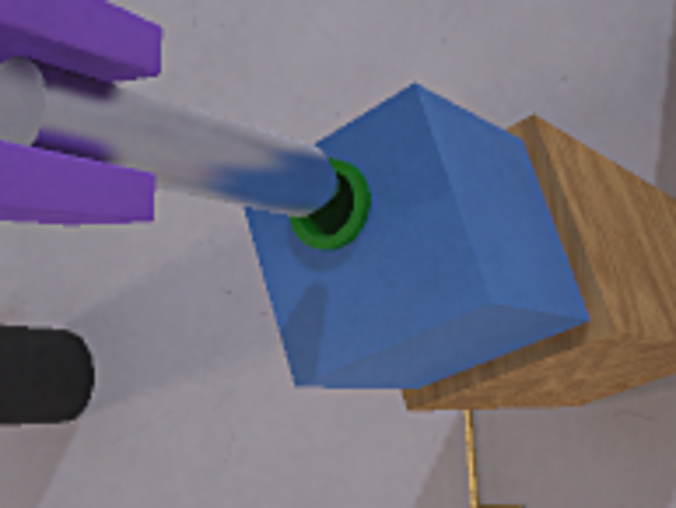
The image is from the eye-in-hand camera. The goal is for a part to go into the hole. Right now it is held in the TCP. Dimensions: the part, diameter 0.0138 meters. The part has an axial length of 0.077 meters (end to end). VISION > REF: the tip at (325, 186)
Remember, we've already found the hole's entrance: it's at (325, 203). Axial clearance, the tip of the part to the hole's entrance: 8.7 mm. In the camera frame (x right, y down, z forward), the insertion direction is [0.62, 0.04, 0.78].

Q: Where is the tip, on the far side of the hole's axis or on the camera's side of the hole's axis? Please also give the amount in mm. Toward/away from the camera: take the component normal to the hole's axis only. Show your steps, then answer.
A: Tip at (325, 186), hole at (325, 203)
Gap along the axis ≈ 8.7 mm
Pushed straight in, it lands at (349, 193)
Its miss has a component of 19.8 px towards the camera
Scale that way ≈ 3.99 px/mm
Offset = 19.8 / 3.99 = 5.0 mm
Final answer: 5.0 mm to the camera's side

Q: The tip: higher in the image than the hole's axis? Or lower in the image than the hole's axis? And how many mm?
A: 3.4 mm higher
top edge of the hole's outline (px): (335, 171)
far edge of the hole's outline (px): (299, 196)
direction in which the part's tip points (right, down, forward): [0.62, 0.01, 0.78]
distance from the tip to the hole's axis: 6.0 mm
